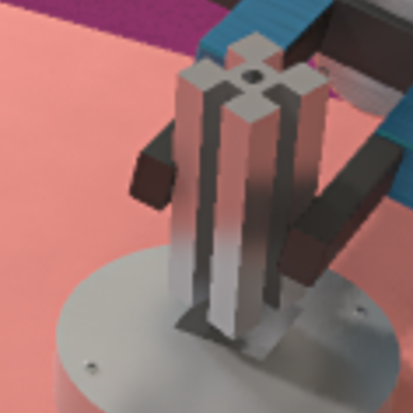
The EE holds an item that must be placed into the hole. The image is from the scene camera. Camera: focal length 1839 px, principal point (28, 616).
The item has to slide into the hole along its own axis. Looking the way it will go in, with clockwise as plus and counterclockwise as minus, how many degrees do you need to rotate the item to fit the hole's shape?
-21°
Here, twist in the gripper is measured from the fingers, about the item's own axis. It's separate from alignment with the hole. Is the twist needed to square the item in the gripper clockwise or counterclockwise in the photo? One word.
counterclockwise
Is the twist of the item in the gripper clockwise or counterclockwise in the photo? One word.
clockwise
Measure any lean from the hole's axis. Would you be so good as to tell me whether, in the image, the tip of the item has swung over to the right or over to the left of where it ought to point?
It has swung 2° over to the right.
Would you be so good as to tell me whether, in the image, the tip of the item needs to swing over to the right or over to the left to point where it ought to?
It needs to swing 2° over to the left.
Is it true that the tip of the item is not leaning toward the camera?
Yes
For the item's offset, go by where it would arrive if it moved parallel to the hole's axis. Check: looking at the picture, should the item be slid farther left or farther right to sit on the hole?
Farther right
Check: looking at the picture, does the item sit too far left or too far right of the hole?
Too far left
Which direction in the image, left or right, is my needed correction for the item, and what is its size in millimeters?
Right, 1.9 mm
